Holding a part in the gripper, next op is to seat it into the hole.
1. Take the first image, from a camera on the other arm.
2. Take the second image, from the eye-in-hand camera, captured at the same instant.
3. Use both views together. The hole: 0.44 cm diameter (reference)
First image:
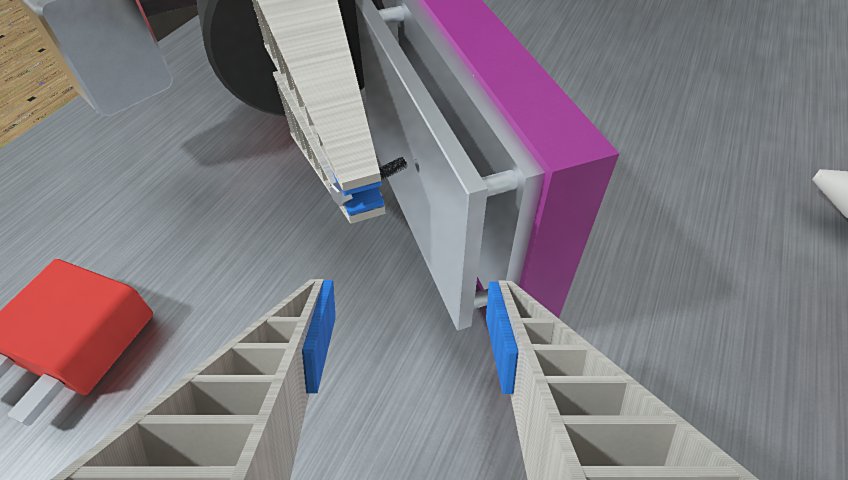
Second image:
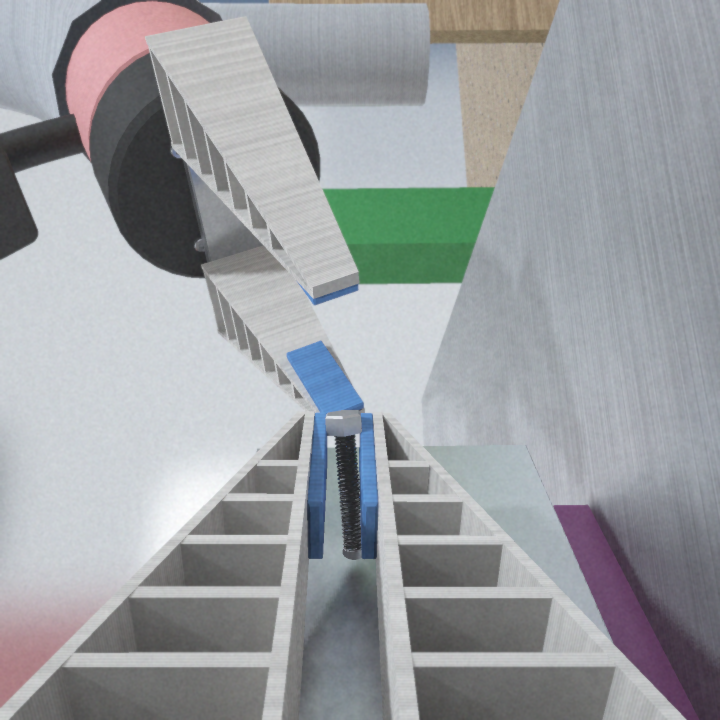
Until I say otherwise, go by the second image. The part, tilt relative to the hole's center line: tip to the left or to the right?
right

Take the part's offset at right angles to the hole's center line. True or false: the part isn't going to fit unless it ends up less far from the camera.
False

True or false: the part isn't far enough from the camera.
True

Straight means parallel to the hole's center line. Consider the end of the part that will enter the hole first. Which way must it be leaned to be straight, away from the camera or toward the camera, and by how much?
Away from the camera, 19.4°

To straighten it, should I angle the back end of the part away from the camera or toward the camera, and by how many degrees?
Toward the camera, 19.4 degrees

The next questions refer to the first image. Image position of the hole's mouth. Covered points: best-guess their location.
(417, 165)

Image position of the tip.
(403, 162)

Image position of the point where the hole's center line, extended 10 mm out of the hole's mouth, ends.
(385, 173)

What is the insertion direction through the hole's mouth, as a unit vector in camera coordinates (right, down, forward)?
[0.94, -0.27, 0.21]

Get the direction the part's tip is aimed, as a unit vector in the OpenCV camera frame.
[0.77, -0.45, 0.44]

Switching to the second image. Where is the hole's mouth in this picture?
(354, 551)

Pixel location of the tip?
(353, 547)

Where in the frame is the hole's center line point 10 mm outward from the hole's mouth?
(353, 508)

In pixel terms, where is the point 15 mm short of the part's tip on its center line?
(347, 467)

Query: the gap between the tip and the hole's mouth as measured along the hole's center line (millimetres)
3

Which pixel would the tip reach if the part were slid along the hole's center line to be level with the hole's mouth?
(354, 562)

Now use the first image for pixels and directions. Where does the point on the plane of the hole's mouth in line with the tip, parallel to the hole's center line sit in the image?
(414, 159)

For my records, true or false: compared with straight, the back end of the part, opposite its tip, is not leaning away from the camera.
True

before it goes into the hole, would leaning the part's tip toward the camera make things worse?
no
